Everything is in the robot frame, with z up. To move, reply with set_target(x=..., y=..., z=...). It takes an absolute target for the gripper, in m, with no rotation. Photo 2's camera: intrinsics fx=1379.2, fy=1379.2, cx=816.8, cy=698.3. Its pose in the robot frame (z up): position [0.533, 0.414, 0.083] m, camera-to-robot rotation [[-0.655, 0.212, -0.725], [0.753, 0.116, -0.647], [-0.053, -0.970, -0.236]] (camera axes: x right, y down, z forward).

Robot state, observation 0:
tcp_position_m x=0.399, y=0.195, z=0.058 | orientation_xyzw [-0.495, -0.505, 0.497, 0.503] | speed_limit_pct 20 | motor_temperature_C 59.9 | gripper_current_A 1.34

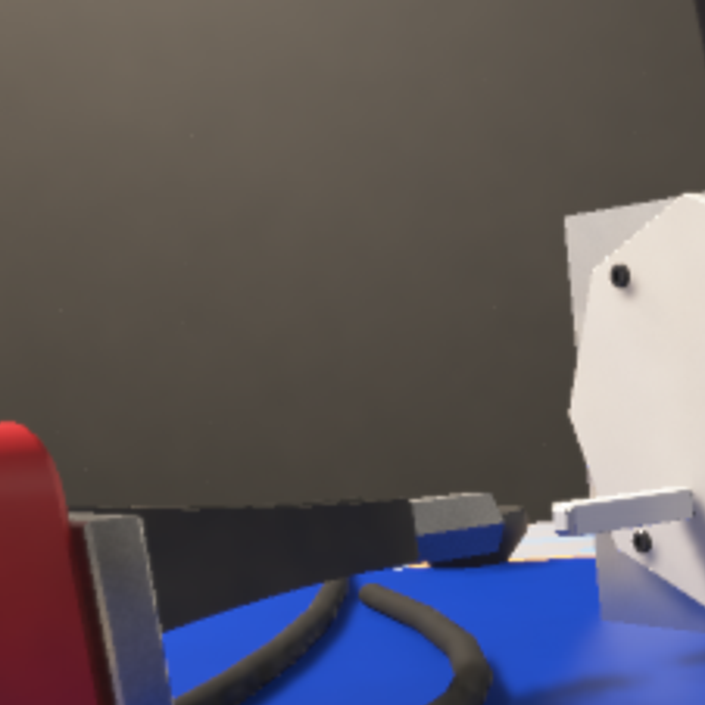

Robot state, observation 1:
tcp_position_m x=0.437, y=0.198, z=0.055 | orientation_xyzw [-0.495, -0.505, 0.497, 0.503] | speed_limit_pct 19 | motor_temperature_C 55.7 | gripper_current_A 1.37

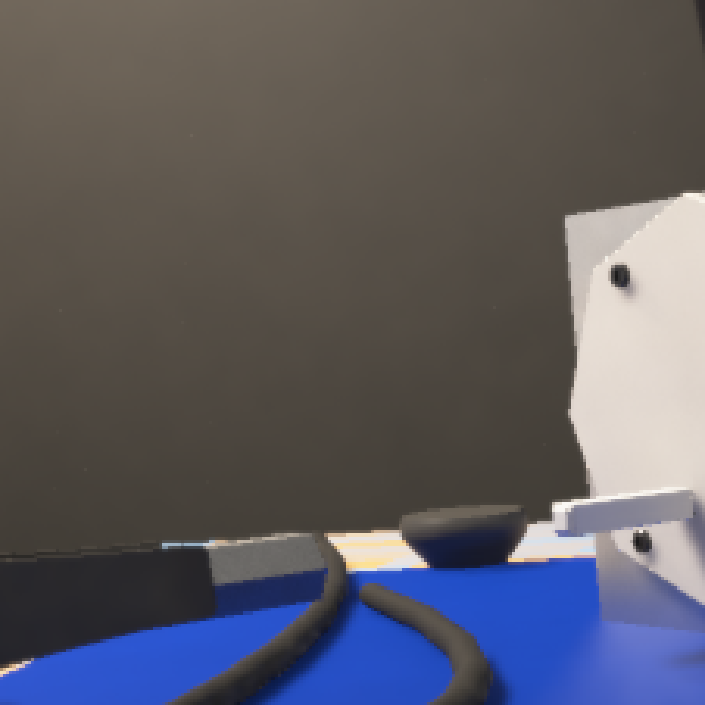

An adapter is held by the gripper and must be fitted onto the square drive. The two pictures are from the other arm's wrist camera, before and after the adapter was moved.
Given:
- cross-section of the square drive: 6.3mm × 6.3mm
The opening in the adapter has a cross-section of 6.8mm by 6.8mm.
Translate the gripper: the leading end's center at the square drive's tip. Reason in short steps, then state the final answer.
Now at x=0.437, y=0.198, z=0.055
Move by x=-0.053, y=0.000, z=0.001
x: 0.437 - 0.053 = 0.384
y: 0.198 + 0.000 = 0.198
z: 0.055 + 0.001 = 0.056
Answer: set_target(x=0.384, y=0.198, z=0.056)
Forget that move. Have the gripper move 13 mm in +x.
set_target(x=0.450, y=0.198, z=0.055)
